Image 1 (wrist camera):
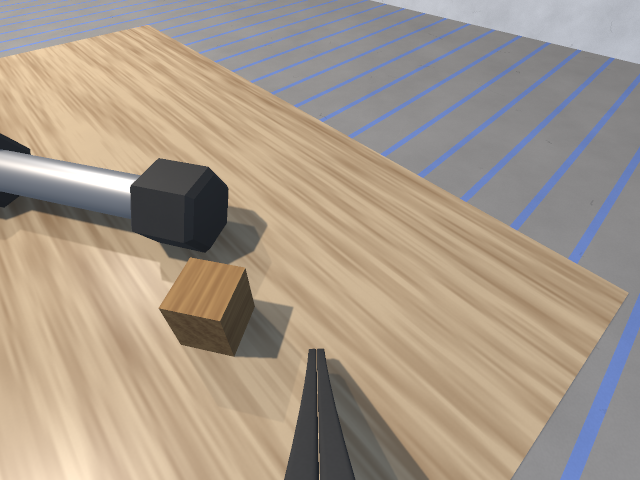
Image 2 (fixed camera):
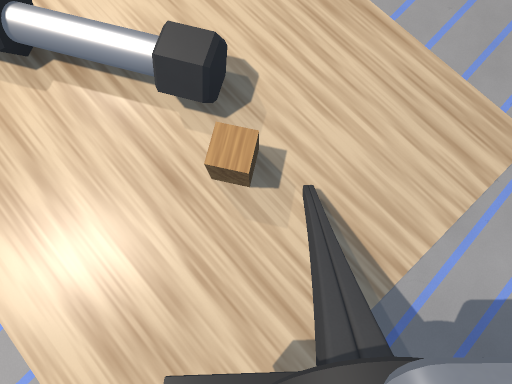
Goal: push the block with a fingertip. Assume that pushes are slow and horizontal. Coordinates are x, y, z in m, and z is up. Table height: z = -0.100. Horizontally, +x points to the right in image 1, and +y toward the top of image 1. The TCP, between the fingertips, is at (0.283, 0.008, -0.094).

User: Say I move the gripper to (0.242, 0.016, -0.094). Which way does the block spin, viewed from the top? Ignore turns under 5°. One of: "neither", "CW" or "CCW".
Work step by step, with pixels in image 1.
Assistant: The push goes from (316, 354) to (219, 336).
In image 1, it goes mostly left.
The center of mass is at (212, 307). Projected to the push's height, it's at (216, 317).
The push's line passes below the center of mass.
Pushing left, below the center of mass, turns it clockwise.
Answer: CW

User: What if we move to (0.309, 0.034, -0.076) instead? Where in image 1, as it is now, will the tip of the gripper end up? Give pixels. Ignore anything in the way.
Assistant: (378, 276)

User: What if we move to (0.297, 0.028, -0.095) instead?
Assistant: (348, 311)

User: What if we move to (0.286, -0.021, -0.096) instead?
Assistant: (326, 435)

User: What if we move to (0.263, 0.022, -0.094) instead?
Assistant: (270, 324)
